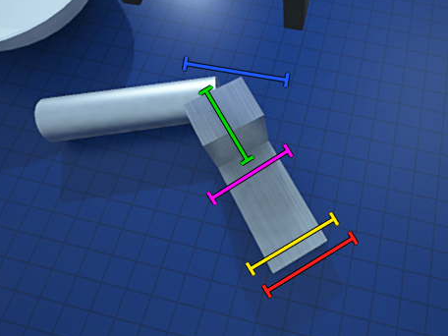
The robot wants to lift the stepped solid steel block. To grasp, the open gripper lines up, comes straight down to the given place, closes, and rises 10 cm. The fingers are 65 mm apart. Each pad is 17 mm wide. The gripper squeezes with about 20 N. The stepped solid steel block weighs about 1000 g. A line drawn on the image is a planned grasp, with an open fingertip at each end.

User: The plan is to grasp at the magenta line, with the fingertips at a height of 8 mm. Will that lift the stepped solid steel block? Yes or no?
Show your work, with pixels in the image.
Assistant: Open fingertips: [211, 198] and [288, 150]
Way in: clear.
The fingers overlap it by 9 mm from their tips.
Width at the pads: 41 mm
Once gripped, the pads press on it head-on.
Weight: about 1000 g
Center of mass: [248, 162], 5 mm horizontally from the middle of where it's gripped
The pads can hold that.
Answer: Yes
